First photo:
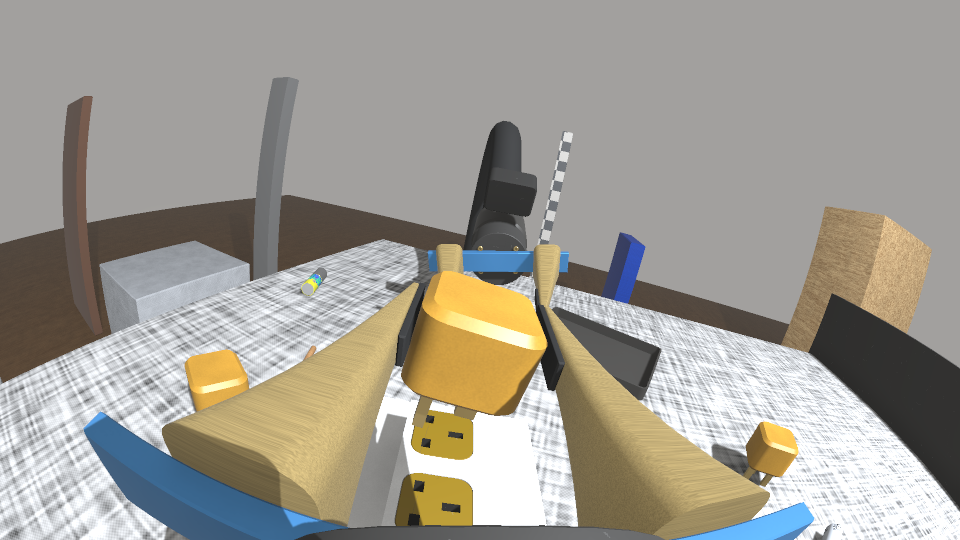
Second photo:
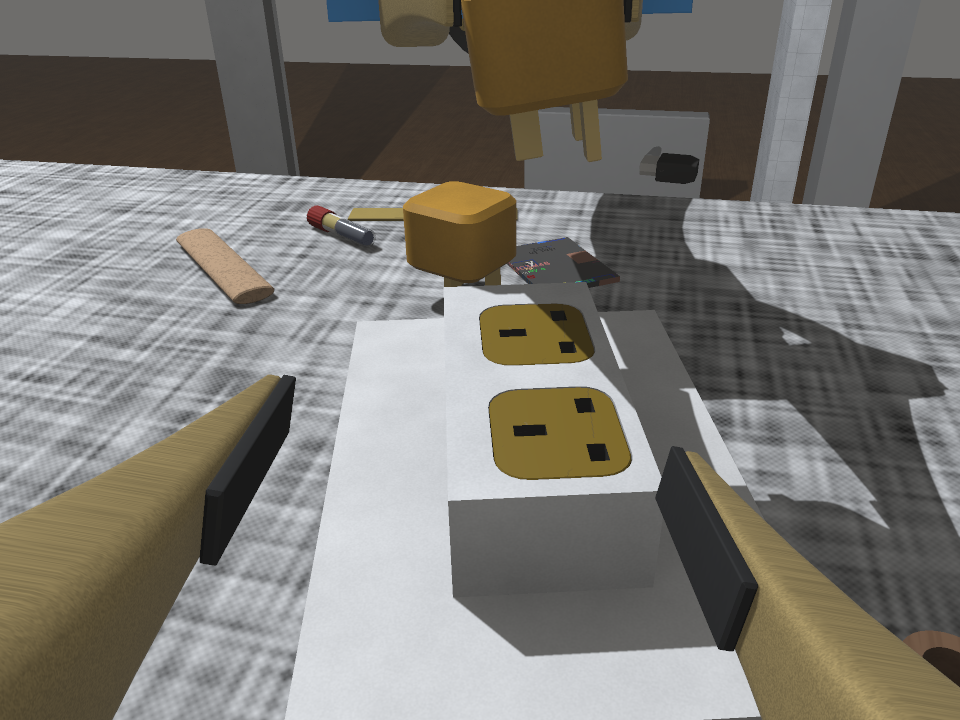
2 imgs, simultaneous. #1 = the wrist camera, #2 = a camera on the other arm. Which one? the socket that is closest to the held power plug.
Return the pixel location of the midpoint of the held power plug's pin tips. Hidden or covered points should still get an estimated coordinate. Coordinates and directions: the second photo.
x=554, y=153
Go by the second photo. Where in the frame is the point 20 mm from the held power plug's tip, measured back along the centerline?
x=546, y=83
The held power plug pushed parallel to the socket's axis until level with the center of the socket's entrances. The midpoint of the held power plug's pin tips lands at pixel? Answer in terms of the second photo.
x=548, y=335
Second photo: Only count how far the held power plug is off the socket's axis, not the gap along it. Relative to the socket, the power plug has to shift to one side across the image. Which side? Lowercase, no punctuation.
left
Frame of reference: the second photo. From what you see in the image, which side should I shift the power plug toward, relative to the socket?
The left
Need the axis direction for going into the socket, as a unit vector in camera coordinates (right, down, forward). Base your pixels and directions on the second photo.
[0.02, 0.86, 0.52]
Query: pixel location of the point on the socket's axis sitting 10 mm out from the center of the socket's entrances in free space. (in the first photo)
x=438, y=494
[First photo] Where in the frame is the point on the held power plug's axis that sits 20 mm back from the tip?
x=460, y=370
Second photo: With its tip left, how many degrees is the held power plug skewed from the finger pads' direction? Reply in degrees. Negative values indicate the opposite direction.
-8
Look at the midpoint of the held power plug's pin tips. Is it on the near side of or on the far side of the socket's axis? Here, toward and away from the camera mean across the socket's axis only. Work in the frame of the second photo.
near side
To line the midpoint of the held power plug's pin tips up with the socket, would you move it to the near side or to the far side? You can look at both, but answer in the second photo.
far side
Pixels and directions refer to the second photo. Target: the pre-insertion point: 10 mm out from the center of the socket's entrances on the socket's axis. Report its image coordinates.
x=535, y=305
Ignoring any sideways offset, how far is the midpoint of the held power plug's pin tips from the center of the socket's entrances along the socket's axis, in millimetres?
61.7 mm
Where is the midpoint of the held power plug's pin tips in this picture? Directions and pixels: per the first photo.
x=445, y=410
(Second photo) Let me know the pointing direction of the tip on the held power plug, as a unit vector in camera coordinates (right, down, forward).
[0.16, 0.84, 0.51]
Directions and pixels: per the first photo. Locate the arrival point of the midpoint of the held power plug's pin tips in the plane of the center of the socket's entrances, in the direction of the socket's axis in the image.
x=427, y=499
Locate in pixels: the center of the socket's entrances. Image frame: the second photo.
x=534, y=332
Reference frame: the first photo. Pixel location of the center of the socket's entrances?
x=435, y=505
